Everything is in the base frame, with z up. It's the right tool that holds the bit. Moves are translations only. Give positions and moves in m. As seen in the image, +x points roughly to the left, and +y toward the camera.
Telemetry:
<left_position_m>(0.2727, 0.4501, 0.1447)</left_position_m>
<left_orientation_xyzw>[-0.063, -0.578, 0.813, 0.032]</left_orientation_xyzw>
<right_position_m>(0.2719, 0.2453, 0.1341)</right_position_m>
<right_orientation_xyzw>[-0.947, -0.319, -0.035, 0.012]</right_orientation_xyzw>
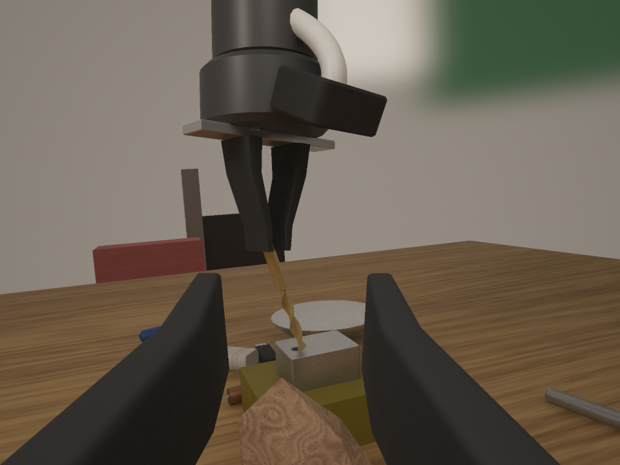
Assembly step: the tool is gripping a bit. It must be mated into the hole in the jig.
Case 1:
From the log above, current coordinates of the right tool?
(0.2719, 0.2453, 0.1341)

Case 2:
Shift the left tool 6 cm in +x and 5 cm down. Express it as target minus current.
(0.0600, 0.0000, -0.0500)
